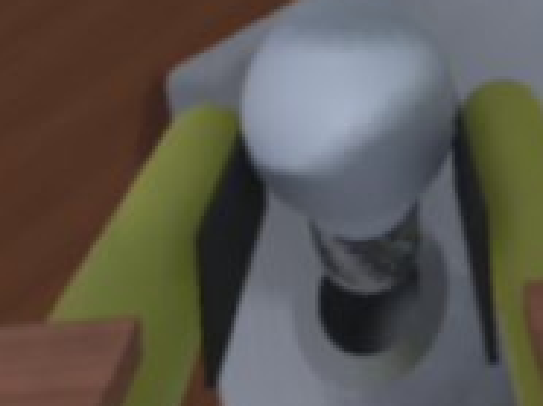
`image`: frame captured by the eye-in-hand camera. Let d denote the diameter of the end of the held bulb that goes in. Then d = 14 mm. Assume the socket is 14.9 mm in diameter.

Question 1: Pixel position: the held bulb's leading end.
[368, 239]
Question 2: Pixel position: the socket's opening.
[368, 292]
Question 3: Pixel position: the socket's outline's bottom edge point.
[367, 356]
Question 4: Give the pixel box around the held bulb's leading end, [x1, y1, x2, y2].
[317, 188, 420, 294]
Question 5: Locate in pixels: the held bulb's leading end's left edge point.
[317, 238]
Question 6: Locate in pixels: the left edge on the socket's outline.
[317, 298]
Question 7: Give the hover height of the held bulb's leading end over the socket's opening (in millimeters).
9.3
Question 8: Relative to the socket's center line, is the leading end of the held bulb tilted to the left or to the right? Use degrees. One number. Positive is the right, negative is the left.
-17
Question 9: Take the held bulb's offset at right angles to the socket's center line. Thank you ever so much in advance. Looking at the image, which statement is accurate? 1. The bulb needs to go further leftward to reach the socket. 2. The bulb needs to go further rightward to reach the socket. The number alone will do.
1
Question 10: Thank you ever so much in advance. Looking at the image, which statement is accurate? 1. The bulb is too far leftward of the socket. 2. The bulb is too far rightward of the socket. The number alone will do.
2
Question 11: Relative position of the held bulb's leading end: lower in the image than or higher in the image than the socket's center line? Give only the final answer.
higher
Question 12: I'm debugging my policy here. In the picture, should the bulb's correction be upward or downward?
Downward
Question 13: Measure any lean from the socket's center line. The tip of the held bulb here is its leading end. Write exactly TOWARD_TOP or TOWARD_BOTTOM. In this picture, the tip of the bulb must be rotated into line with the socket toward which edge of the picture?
TOWARD_TOP
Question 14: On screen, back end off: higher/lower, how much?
Higher, 7°
